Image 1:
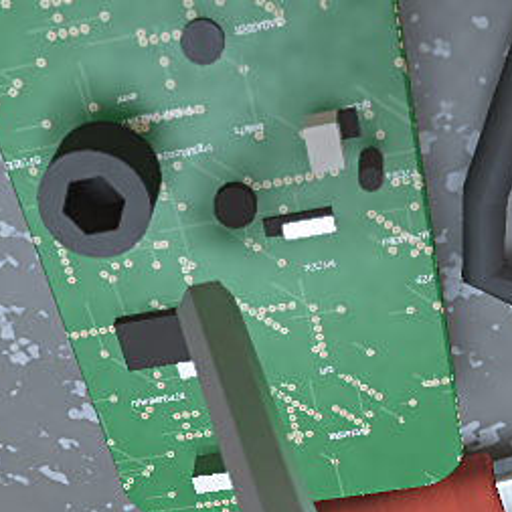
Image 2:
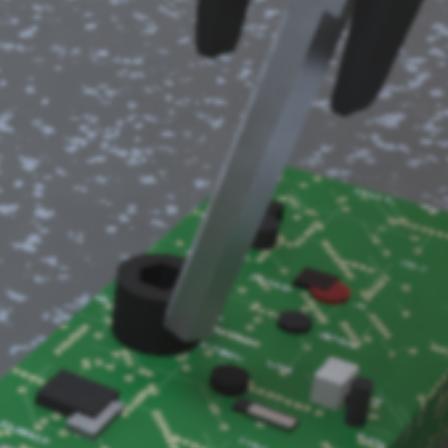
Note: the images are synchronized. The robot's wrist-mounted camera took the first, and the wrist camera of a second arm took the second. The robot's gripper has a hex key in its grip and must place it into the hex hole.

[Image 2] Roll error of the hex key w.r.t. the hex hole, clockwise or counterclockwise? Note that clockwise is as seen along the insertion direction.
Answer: Clockwise
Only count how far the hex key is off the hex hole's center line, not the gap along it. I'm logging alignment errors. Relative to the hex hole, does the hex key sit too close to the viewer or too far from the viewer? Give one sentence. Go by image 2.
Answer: It sits too close to the viewer.
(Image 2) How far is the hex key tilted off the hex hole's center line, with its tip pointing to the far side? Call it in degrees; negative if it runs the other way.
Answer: +16
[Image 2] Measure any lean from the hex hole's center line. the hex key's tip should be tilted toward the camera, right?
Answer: yes
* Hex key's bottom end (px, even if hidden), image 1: [205, 302]
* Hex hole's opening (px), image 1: [93, 206]
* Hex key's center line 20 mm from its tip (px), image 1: [238, 399]
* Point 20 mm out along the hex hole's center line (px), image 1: [62, 278]
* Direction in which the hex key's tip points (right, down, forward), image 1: [-0.25, -0.68, 0.69]
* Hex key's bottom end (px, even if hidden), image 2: [188, 323]
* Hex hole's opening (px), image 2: [162, 276]
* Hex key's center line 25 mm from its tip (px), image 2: [235, 210]
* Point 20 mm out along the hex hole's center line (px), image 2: [176, 164]
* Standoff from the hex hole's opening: 3.0 mm
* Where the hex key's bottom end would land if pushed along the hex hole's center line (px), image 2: [186, 340]
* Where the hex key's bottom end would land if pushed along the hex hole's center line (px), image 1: [207, 291]
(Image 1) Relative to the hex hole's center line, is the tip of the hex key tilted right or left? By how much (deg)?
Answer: 19° left
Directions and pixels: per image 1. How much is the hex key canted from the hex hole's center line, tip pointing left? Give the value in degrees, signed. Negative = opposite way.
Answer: +19
